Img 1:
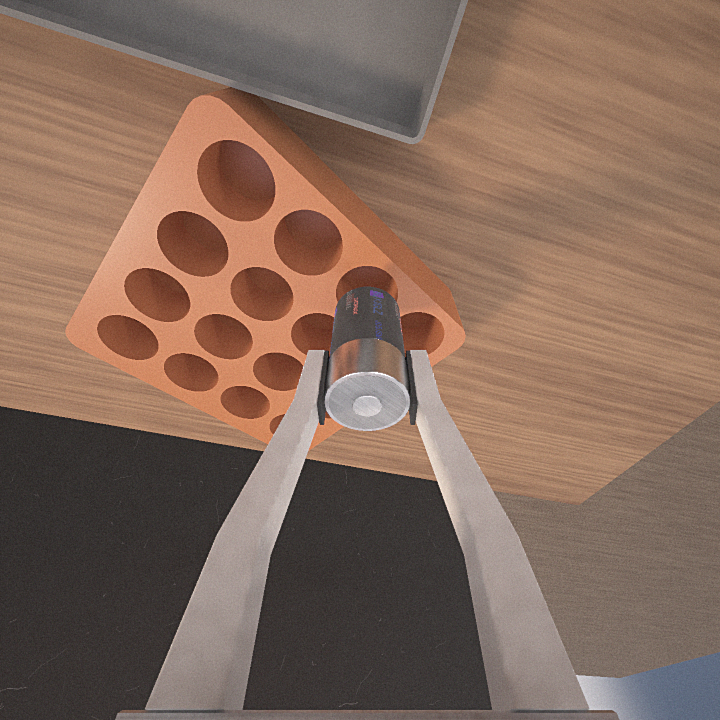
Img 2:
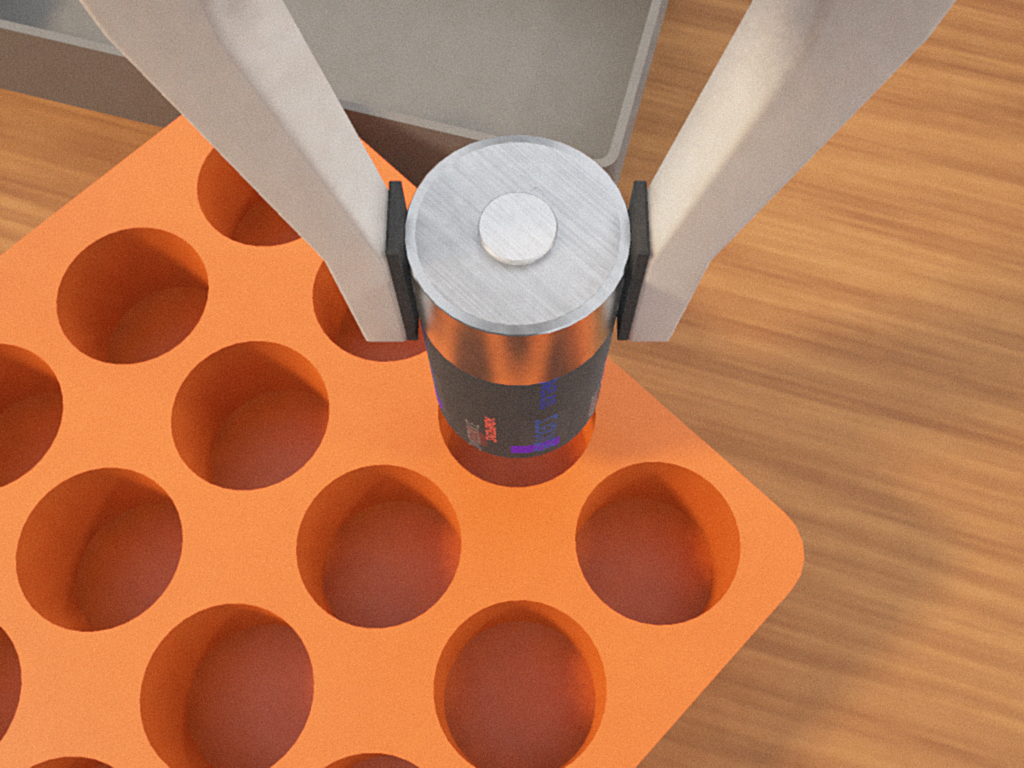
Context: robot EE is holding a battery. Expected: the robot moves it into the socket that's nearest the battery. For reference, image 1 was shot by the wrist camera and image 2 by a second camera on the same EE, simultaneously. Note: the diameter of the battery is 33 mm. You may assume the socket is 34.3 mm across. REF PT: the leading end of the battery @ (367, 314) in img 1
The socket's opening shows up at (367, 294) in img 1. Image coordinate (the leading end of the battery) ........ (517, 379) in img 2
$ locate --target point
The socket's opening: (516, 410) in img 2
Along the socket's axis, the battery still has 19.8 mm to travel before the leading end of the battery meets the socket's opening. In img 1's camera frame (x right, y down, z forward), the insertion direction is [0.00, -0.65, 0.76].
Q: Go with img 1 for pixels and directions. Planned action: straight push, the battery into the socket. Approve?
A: Yes. It's lined up and straight, so slide it straight in.

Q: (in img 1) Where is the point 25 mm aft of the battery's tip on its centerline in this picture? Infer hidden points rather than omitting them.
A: (367, 345)

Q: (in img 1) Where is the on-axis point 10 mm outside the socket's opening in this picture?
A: (367, 304)

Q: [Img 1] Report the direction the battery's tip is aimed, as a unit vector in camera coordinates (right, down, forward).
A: [0.00, -0.65, 0.76]

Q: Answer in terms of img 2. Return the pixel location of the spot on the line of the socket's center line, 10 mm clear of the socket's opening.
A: (516, 395)

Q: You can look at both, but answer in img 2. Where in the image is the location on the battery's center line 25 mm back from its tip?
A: (517, 329)

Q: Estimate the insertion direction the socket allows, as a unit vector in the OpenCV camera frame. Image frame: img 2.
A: [0.00, 0.35, 0.94]

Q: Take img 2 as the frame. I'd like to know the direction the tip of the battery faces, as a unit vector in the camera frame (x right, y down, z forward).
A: [0.00, 0.35, 0.94]

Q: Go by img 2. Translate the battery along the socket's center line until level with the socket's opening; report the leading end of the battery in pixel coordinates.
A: (517, 411)

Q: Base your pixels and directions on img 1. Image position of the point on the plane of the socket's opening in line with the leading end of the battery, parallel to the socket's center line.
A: (367, 294)
